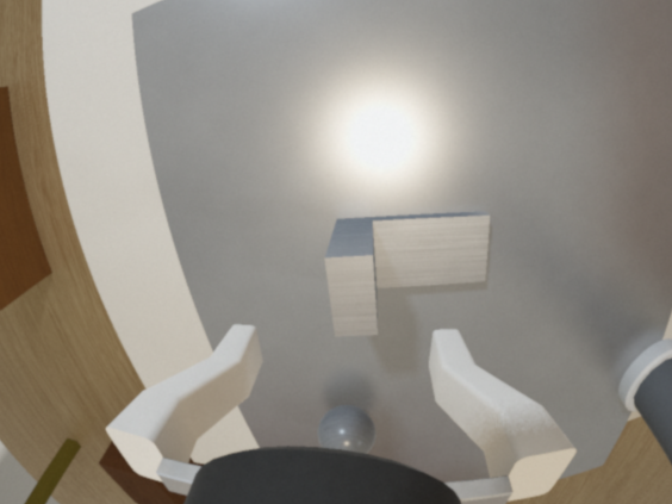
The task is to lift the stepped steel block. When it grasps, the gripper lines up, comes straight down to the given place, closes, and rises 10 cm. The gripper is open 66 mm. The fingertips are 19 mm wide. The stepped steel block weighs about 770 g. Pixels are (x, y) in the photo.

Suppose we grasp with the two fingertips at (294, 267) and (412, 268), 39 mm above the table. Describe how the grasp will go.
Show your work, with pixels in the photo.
Way in: clear.
The fingers overlap it by 22 mm from their tips.
Width at the pads: 23 mm
Once gripped, the pads press on it head-on.
Weight: about 770 g
Center of mass: (382, 264), 17 mm horizontally from the middle of where it's gripped
The pads can hold that.
Answer: It's held firmly, and lifts cleanly.
